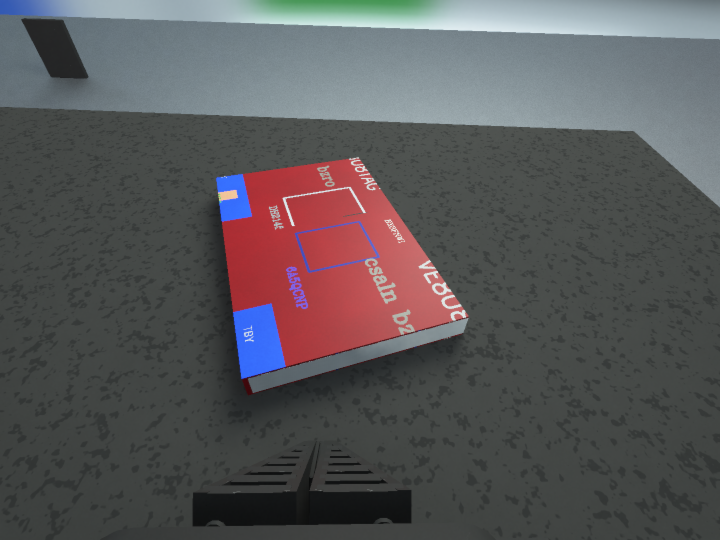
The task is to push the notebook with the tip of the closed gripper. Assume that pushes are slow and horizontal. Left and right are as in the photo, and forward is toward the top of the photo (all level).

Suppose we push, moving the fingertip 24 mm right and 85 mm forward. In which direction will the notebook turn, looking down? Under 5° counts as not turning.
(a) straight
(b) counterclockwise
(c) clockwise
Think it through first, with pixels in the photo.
The push goes from (320, 455) to (380, 279).
In the photo, it goes mostly up.
The center of mass is at (318, 242).
The push's line passes right of the center of mass.
Pushing up, right of the center of mass, turns it counterclockwise.
Answer: b

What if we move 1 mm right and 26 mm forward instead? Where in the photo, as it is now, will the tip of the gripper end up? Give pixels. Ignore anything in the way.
(327, 385)

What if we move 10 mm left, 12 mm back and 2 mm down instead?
(287, 496)

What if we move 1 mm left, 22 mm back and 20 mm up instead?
(304, 516)
